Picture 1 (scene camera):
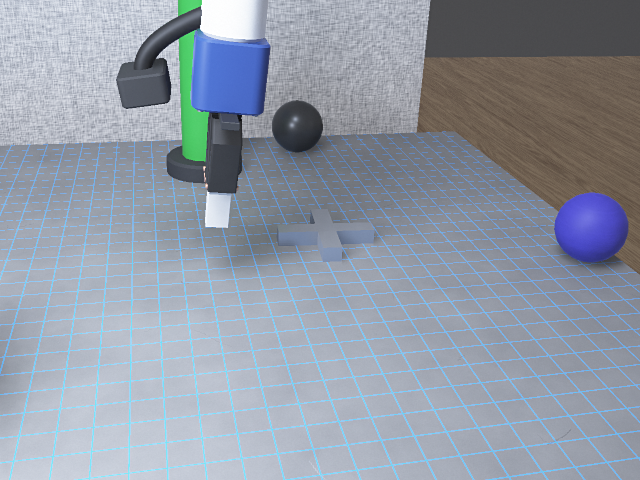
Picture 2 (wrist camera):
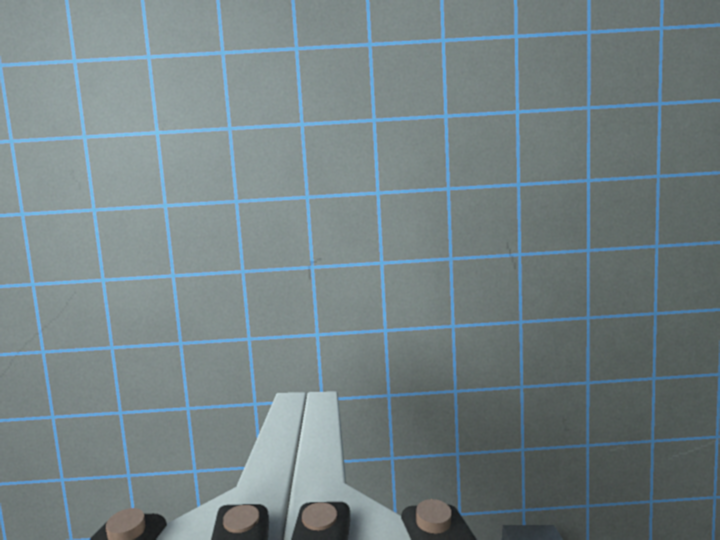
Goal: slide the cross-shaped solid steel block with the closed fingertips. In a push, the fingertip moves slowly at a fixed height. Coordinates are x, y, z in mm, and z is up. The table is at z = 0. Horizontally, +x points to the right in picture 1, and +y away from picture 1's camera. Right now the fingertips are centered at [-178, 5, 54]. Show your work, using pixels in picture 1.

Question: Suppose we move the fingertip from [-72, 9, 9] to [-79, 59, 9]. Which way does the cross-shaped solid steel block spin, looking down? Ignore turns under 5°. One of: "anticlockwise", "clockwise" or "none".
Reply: Center of mass: [325, 234]
Path: [340, 272] to [331, 246]
The line of the push goes through the center of mass.
That leaves almost no lever to turn it.
Answer: none
